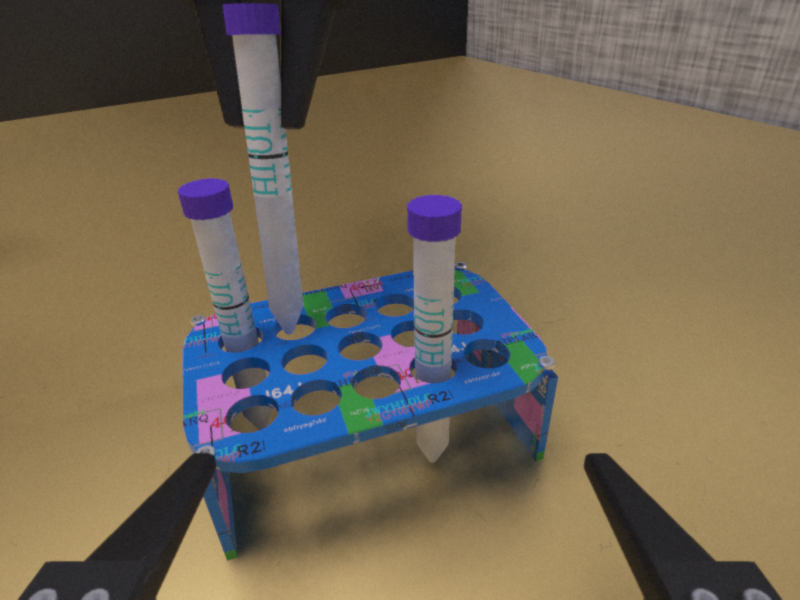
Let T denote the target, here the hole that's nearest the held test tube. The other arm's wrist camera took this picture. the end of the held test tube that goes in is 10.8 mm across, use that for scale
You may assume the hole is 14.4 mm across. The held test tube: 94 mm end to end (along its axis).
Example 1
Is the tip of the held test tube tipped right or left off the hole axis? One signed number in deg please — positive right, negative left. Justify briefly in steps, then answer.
Tip at (289, 332)
50 mm back along its center line: (271, 179)
If it were straight, that would be at (263, 187)
The difference has a component of 9.2 px right
At about 3.65 px/mm, that's 9.2 / 3.65 = 2.5 mm
Its rear end leans asin(2.5 / 50) = 3° that way, so its tip points left
=> -3
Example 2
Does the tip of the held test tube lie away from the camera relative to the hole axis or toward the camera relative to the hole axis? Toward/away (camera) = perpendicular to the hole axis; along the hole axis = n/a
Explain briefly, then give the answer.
Tip at (289, 332), hole at (294, 326)
Gap along the axis ≈ 1.1 mm
Pushed straight in, it lands at (290, 335)
Its miss has a component of 7.4 px toward the camera
Scale that way ≈ 1.77 px/mm
Offset = 7.4 / 1.77 = 4.2 mm
=> Toward
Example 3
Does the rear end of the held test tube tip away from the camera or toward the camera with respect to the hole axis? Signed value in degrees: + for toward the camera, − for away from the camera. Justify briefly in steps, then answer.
Tip at (289, 332)
50 mm back along its center line: (271, 179)
If it were straight, that would be at (263, 187)
The difference has a component of 7.9 px away from the camera
At about 1.28 px/mm, that's 7.9 / 1.28 = 6.2 mm
Its rear end leans asin(6.2 / 50) = 7° that way, so its tip points toward the camera
=> -7
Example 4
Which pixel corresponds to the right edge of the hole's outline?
(316, 322)
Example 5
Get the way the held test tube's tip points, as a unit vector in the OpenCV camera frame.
[0.01, 0.90, 0.44]
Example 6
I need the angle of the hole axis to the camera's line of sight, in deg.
55
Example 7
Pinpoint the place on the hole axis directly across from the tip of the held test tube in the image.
(294, 324)
